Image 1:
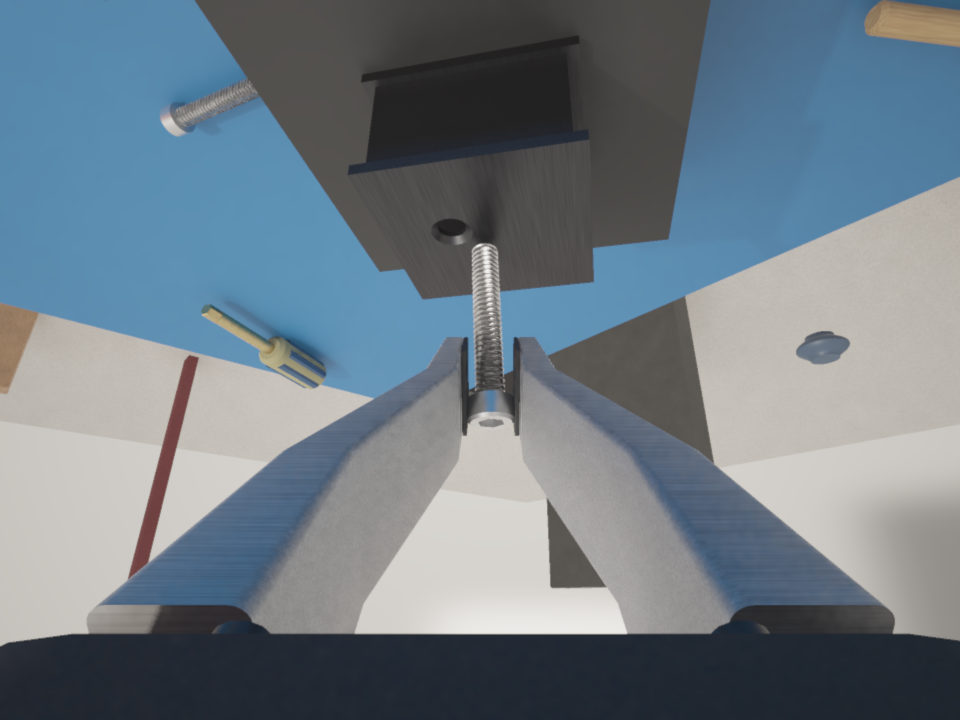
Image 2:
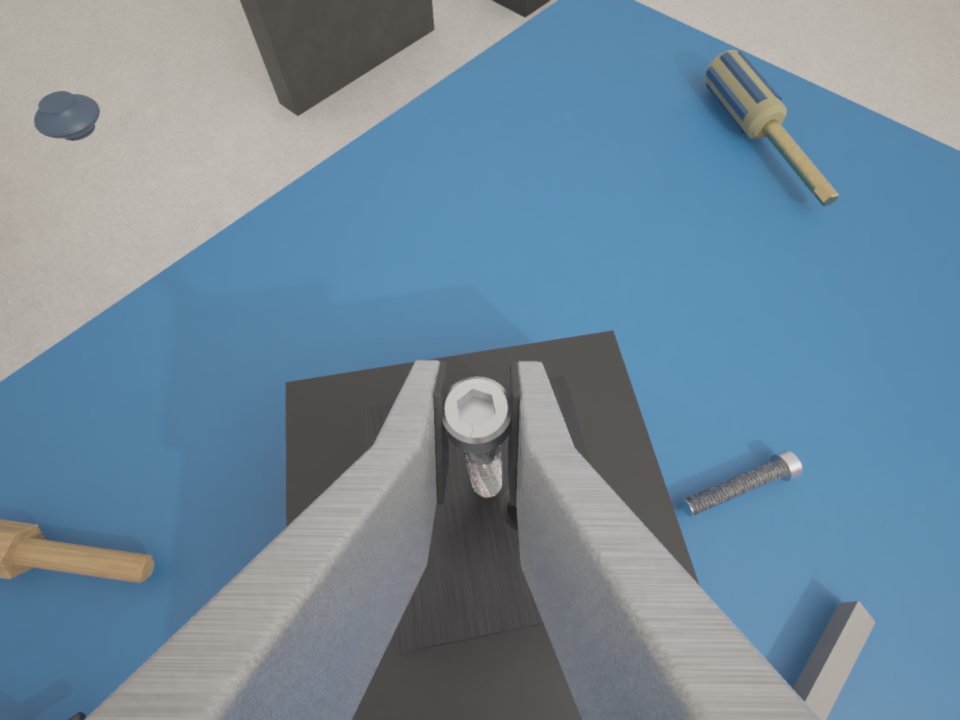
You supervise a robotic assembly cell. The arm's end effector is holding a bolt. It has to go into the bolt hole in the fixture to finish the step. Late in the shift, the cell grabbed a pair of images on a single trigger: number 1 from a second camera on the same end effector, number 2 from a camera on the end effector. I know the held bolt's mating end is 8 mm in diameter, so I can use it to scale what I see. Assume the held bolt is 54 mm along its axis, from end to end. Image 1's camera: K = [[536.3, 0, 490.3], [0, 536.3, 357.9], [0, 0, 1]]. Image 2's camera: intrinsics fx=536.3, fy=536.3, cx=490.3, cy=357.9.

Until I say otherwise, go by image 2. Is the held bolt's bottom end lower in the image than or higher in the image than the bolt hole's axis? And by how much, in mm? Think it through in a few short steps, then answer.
Leading end at (487, 482), bolt hole at (523, 507)
Gap along the axis ≈ 2.4 mm
Pushed straight in, it lands at (487, 485)
Its miss has a component of 22.0 px toward the top of the picture
Scale that way ≈ 3.81 px/mm
Offset = 22.0 / 3.81 = 5.8 mm
Answer: higher, 5.8 mm
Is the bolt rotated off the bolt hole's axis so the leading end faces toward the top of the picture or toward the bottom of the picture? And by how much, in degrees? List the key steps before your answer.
Leading end at (487, 482)
50 mm back along its center line: (477, 416)
If it were straight, that would be at (487, 410)
The difference has a component of 6.4 px toward the bottom of the picture
At about 5.19 px/mm, that's 6.4 / 5.19 = 1.2 mm
Its tail end leans asin(1.2 / 50) = 1° that way, so its leading end points toward the top of the picture
Answer: up, 1 degree
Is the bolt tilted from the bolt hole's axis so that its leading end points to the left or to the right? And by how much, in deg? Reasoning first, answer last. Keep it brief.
Leading end at (487, 482)
50 mm back along its center line: (477, 416)
If it were straight, that would be at (487, 410)
The difference has a component of 10.0 px to the left
At about 5.57 px/mm, that's 10.0 / 5.57 = 1.8 mm
Its tail end leans asin(1.8 / 50) = 2° that way, so its leading end points to the right
Answer: right, 2 degrees
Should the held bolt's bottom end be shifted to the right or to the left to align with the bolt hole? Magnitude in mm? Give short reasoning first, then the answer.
Leading end at (487, 482), bolt hole at (523, 507)
Gap along the axis ≈ 2.4 mm
Pushed straight in, it lands at (487, 485)
Its miss has a component of 36.2 px to the left
Scale that way ≈ 3.79 px/mm
Offset = 36.2 / 3.79 = 9.6 mm
Answer: right, 9.6 mm
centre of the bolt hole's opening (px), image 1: (451, 232)
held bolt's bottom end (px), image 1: (484, 250)
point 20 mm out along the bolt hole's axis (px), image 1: (449, 290)
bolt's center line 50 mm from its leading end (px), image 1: (490, 406)
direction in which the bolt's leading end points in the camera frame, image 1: [-0.04, -0.90, 0.44]
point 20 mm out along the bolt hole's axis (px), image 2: (529, 487)
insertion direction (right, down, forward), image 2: [-0.01, 0.47, 0.88]
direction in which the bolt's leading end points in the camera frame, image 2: [0.03, 0.45, 0.89]
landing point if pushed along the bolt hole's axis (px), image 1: (484, 244)
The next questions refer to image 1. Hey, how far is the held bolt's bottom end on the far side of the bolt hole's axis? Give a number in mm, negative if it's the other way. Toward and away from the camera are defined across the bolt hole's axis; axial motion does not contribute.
5.2
